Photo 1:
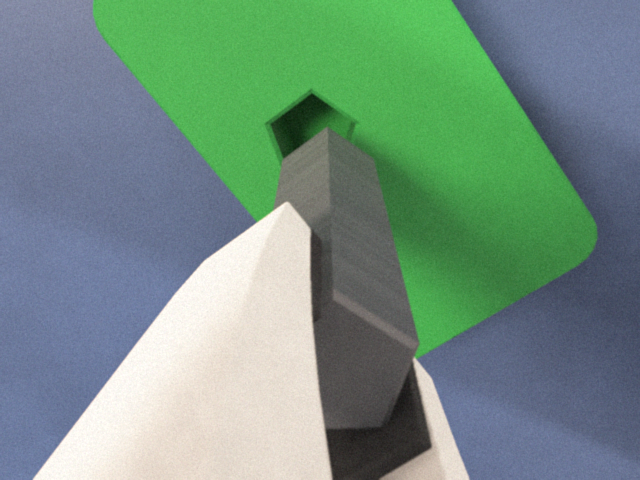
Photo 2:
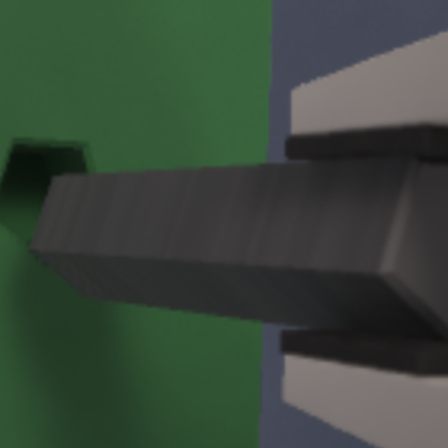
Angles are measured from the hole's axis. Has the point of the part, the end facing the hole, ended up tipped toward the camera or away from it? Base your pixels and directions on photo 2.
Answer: Toward the camera

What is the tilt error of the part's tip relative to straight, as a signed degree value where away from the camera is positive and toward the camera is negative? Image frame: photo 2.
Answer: -4°

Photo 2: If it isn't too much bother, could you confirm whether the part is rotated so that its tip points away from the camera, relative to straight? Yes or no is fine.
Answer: No

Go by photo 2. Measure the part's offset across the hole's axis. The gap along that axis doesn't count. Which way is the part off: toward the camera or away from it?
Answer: Away from the camera, 0.7 mm.

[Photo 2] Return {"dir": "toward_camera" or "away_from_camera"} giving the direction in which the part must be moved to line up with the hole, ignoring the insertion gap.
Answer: {"dir": "toward_camera"}

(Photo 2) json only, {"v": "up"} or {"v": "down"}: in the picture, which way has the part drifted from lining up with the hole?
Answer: {"v": "down"}
